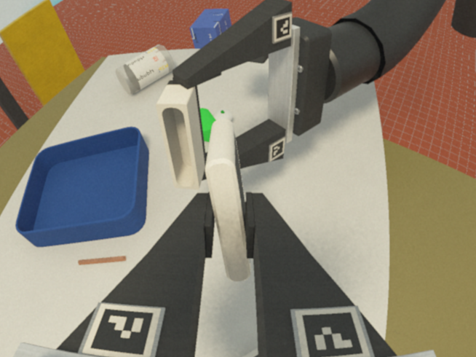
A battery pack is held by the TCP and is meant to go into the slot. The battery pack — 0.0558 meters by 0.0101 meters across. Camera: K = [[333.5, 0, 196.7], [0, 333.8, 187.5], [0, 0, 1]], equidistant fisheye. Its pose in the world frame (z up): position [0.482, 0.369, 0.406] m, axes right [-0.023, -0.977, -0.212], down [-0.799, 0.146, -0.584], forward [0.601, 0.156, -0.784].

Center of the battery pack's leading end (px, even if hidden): (230, 172)
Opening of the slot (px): (179, 150)
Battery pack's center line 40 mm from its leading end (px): (230, 217)
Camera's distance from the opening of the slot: 18.4 cm
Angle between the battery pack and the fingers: 0°
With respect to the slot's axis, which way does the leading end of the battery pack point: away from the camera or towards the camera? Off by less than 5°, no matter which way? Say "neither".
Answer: Away
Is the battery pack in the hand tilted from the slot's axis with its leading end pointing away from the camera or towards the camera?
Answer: Away
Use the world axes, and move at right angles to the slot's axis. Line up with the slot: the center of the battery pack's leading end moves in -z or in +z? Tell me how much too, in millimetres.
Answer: +z, 1 mm
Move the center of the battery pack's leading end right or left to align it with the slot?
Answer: Left
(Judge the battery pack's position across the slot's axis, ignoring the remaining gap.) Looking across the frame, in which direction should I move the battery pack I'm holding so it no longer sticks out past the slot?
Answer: To the left.
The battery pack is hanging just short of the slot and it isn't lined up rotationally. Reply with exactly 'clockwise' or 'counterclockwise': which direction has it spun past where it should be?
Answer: counterclockwise
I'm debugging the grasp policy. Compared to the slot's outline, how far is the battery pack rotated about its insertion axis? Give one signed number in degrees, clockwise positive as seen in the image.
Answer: -8°
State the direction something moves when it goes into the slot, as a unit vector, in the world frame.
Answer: [0.97, -0.21, -0.13]
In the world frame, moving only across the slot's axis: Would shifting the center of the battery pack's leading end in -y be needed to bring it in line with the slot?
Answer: No
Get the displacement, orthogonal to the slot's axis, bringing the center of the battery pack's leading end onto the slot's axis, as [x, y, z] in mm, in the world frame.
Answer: [6.4, 29.9, 0.5]
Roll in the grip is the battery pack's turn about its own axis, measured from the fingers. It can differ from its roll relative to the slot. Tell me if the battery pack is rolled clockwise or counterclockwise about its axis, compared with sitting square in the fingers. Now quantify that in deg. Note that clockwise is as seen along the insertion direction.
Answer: Counterclockwise, 9°
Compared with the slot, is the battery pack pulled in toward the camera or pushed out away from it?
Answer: Pulled in
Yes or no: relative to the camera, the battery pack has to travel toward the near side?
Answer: No
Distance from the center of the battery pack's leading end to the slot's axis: 31 mm
